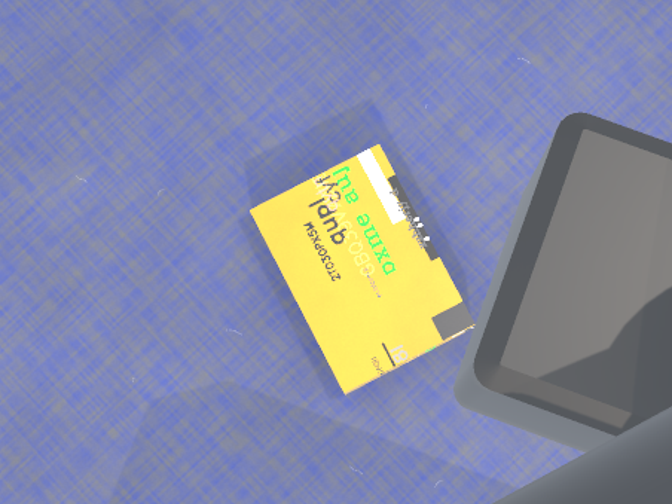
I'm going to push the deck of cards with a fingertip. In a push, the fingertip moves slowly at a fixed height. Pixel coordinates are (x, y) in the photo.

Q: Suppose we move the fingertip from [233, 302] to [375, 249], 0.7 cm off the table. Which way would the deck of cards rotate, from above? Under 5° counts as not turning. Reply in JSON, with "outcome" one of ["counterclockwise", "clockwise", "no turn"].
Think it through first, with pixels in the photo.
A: In the photo, it goes mostly right.
The center of mass is at [362, 269].
The push's line passes above the center of mass.
Pushing right, above the center of mass, turns it clockwise.
Answer: {"outcome": "clockwise"}
